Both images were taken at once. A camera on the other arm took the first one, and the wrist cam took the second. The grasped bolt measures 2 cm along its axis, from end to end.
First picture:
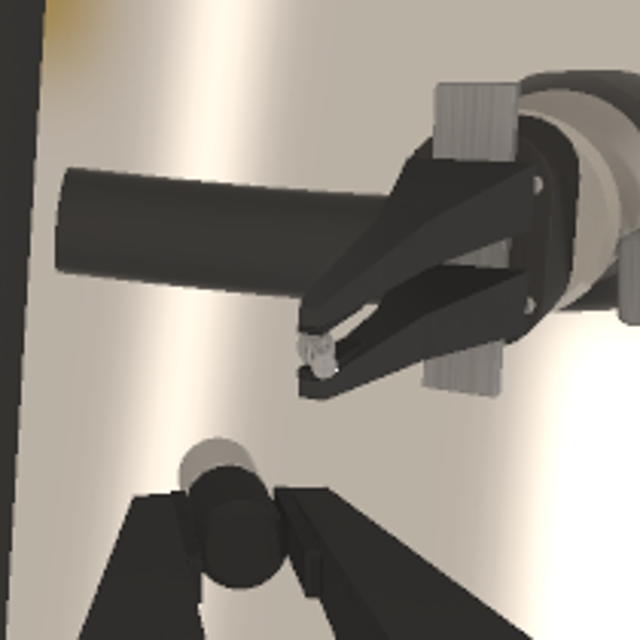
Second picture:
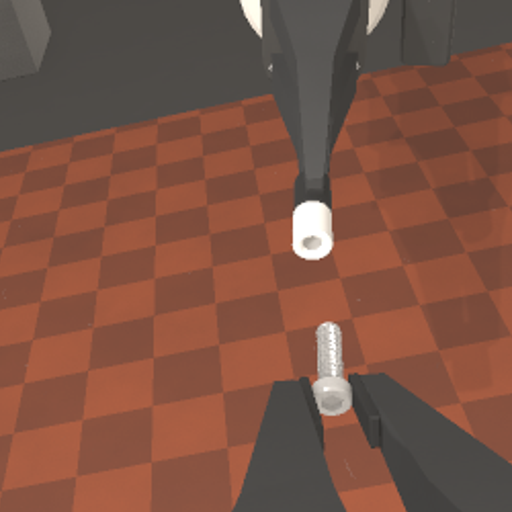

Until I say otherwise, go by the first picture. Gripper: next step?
Swing the grasped bolt's back end 5.6° to the left, pivoting on its leading end. Move the grasped bolt 26 mm to the left and 4 mm toward the bottom of the picture. Then guide it straight in.
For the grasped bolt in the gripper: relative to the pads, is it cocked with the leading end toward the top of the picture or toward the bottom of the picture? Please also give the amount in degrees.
up, 5.8°
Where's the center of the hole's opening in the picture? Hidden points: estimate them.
[216, 475]
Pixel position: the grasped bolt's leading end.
[324, 366]
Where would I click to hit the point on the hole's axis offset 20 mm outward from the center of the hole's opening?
[204, 439]
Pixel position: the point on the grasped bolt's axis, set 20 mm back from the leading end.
[315, 345]
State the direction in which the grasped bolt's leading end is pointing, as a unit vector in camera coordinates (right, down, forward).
[-0.08, 0.20, -0.98]
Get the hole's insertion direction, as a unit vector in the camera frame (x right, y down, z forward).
[0.02, 0.18, -0.98]
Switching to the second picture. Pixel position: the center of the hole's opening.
[312, 245]
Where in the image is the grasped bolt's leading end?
[328, 330]
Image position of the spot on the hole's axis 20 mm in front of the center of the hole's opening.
[312, 295]
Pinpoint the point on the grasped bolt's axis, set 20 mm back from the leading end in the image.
[331, 401]
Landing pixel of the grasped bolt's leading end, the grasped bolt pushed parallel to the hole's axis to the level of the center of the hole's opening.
[325, 168]
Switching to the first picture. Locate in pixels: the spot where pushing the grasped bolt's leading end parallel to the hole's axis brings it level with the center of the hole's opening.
[400, 445]
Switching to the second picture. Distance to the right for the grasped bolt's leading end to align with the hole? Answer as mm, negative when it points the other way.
-4
